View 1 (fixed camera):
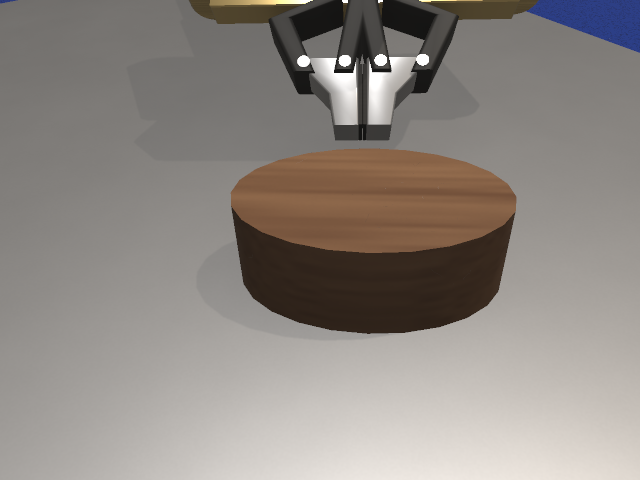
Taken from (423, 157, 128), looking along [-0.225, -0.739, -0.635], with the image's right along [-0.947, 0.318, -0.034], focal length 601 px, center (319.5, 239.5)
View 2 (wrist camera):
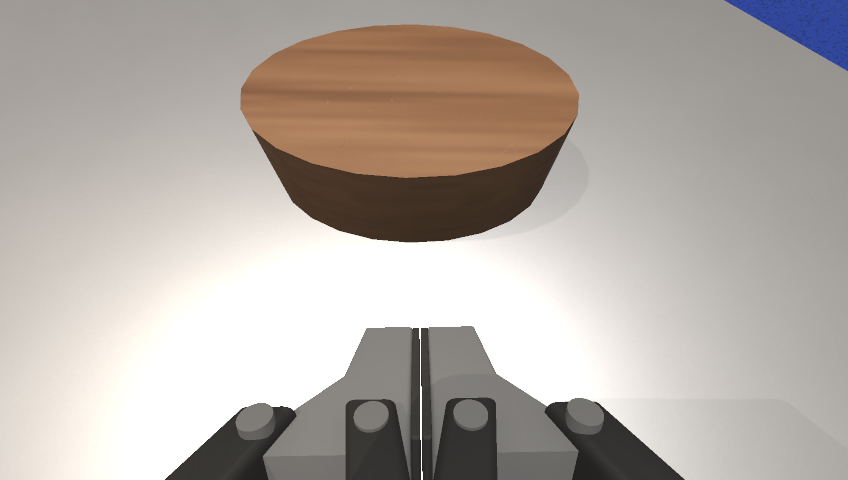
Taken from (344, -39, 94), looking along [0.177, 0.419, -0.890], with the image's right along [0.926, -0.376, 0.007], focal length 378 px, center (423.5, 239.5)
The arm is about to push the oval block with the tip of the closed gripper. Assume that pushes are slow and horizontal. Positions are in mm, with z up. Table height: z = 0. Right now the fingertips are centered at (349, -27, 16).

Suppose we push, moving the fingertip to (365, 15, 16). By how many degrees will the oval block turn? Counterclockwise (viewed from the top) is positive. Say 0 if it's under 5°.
0

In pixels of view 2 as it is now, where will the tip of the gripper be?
(416, 173)
